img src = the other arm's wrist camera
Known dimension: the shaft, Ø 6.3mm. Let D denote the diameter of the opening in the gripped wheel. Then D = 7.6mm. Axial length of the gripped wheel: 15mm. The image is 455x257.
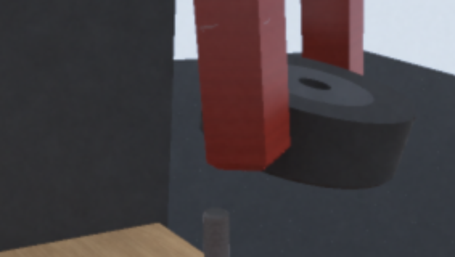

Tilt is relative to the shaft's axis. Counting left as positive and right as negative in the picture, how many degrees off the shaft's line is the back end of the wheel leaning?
-13°

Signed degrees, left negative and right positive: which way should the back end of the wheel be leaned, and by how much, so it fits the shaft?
-13°

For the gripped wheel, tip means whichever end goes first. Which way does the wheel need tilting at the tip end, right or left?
Right

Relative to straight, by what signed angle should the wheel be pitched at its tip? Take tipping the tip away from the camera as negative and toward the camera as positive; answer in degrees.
+2°

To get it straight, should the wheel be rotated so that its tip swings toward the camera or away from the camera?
Toward the camera

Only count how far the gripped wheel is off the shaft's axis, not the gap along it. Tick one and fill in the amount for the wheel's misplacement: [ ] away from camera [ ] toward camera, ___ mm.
Away from camera, 3.4 mm

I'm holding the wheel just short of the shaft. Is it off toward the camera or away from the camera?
It's off away from the camera.

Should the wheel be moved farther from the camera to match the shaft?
No

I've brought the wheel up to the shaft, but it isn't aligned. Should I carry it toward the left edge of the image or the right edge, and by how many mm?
The left edge, 18.7 mm

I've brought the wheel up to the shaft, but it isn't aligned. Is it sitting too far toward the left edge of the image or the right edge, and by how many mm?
The right edge, 18.7 mm
